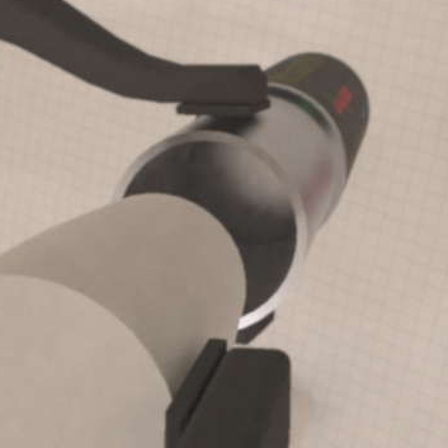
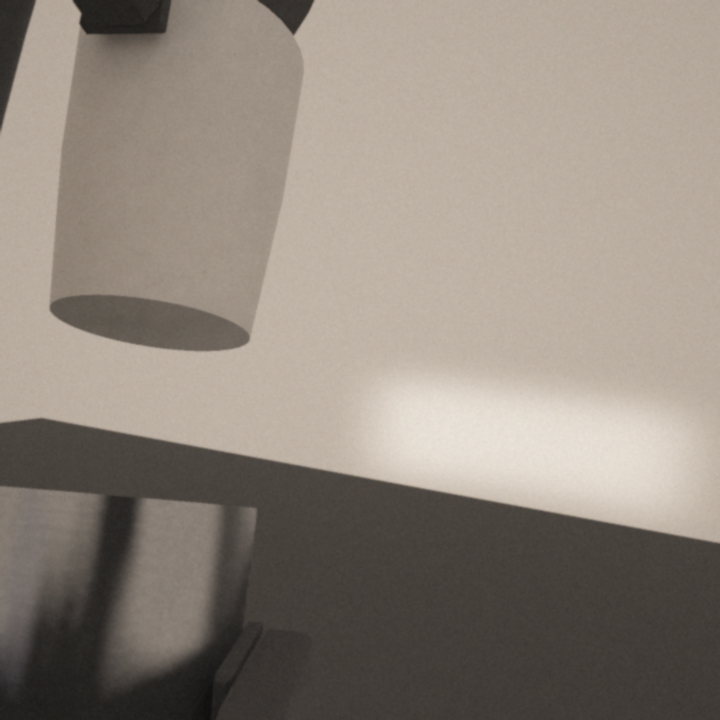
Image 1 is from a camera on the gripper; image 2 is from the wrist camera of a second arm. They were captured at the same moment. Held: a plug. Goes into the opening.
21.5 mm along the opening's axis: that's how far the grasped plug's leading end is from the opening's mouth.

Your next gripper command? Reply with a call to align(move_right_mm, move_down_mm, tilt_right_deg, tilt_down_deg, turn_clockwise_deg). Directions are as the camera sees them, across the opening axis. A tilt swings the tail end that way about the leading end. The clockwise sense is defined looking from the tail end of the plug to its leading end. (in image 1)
align(1.4, -0.8, 0, 0, 0)
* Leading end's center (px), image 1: [154, 285]
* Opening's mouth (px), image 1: [206, 232]
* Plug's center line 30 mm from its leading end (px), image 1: [59, 393]
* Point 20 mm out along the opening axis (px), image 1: [168, 275]
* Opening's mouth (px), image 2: [125, 497]
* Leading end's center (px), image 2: [153, 326]
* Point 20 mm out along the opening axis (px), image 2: [150, 340]
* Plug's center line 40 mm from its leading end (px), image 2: [196, 56]
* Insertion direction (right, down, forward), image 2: [-0.08, 0.97, -0.23]
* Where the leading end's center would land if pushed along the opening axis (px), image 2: [126, 497]
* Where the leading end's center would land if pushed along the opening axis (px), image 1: [197, 237]
